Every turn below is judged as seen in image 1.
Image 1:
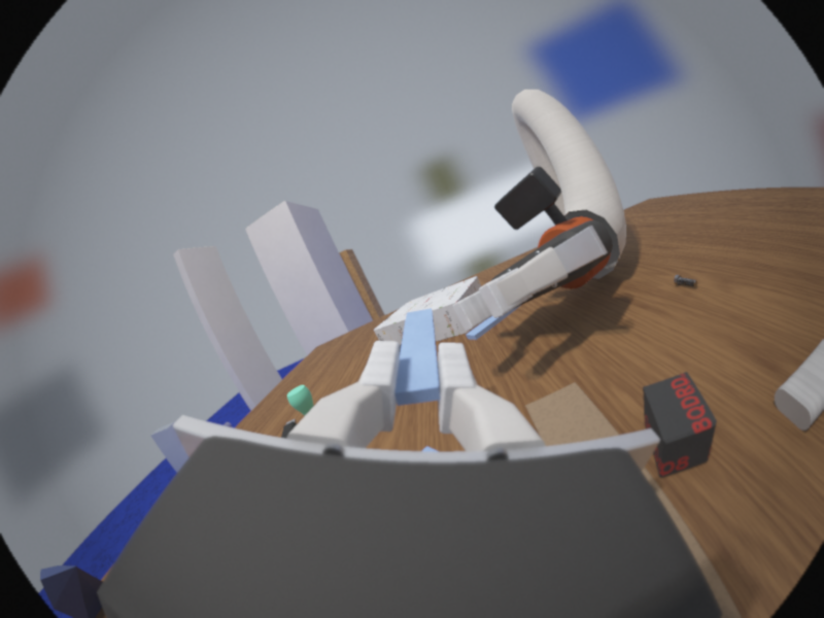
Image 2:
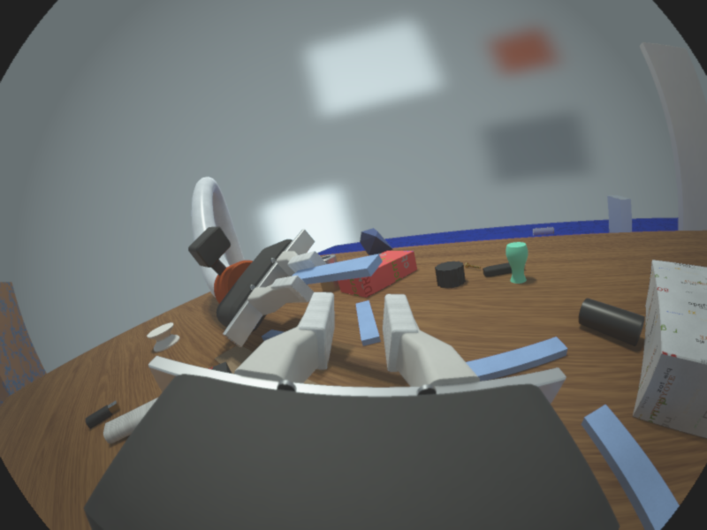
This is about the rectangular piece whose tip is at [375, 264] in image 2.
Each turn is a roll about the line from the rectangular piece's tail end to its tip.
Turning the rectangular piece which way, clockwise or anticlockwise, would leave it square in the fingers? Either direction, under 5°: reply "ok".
clockwise
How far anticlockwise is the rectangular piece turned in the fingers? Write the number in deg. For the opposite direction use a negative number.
12
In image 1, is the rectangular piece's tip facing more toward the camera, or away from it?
away
